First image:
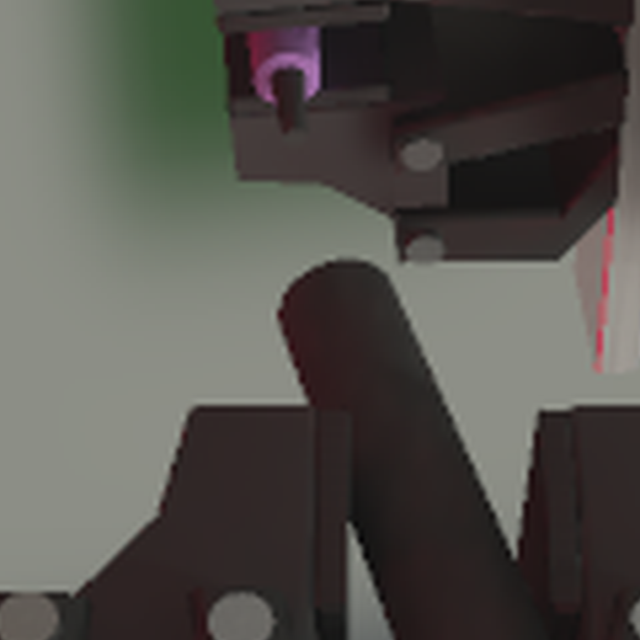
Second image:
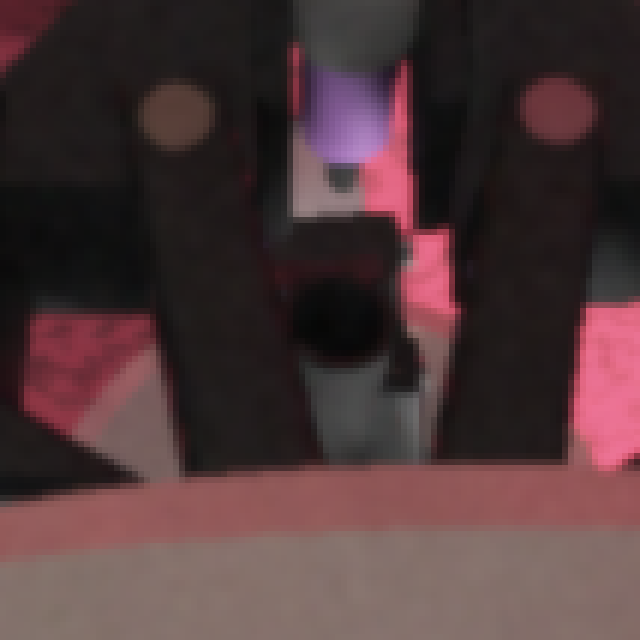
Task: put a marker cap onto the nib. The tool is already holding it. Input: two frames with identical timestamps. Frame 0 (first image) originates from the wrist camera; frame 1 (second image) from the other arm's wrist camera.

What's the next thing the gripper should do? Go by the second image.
Swing the marker cap's back end 5.6° right and 10.0° away from the camera, pivoting on its leading end. Shift the marker cap 1.9 mm away from the camera. Then slide it straight on.

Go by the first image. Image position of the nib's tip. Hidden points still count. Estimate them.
x=294, y=138

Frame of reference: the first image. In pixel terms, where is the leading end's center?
x=336, y=305

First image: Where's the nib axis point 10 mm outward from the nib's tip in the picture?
x=303, y=206

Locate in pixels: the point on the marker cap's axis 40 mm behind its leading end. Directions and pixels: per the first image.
x=468, y=632

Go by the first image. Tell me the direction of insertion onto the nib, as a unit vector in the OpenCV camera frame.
[-0.11, -0.77, 0.62]

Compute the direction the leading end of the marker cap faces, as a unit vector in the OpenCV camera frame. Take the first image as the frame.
[-0.27, -0.67, 0.69]

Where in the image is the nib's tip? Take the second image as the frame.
x=342, y=180

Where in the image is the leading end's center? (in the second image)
x=337, y=318

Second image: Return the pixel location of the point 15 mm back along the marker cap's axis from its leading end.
x=316, y=402

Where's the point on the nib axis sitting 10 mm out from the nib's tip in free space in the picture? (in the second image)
x=338, y=235

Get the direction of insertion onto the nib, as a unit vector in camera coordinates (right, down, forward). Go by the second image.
[-0.01, -0.59, -0.81]

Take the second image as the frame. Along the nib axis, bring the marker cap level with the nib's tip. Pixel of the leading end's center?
x=346, y=201

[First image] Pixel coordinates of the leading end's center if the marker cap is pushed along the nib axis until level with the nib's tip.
x=313, y=138
